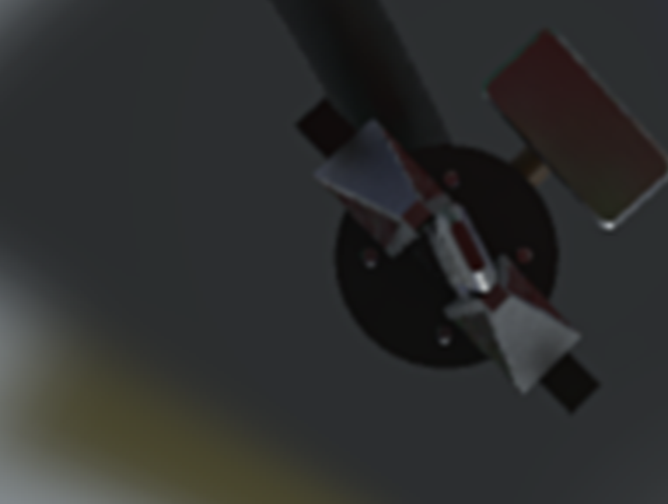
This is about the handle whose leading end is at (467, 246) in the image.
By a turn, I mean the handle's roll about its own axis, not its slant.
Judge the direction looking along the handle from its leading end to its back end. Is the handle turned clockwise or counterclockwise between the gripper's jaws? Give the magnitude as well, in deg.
Clockwise, 17°
